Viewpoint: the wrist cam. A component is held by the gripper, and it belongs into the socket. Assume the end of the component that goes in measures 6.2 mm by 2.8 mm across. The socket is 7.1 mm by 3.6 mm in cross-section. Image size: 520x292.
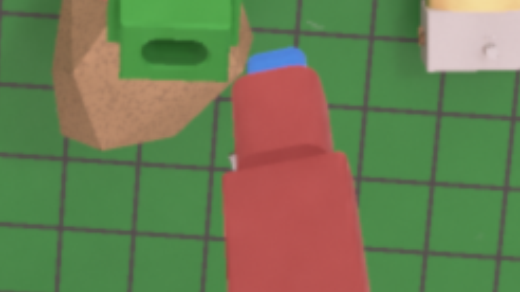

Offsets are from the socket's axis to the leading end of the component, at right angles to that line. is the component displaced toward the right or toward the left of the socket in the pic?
toward the right
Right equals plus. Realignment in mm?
-10.5 mm
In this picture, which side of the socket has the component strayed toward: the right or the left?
It has strayed toward the right.
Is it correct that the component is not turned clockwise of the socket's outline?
Yes
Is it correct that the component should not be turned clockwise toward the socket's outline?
No
